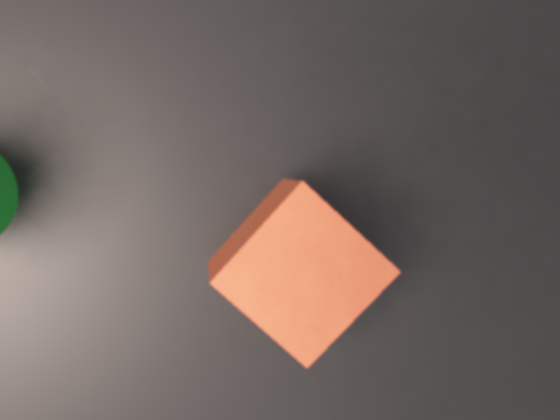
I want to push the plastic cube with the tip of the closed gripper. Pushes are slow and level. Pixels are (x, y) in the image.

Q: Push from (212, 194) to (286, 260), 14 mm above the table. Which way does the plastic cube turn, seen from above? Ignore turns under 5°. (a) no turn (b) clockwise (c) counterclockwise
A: a
